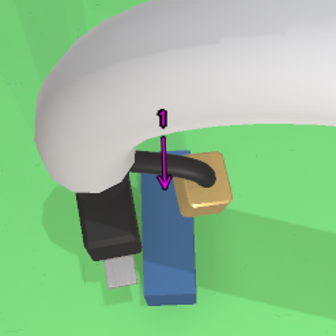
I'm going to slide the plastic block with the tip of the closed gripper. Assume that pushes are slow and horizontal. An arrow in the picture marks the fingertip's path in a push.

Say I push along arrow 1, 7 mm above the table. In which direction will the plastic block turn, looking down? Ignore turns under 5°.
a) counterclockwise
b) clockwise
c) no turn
c
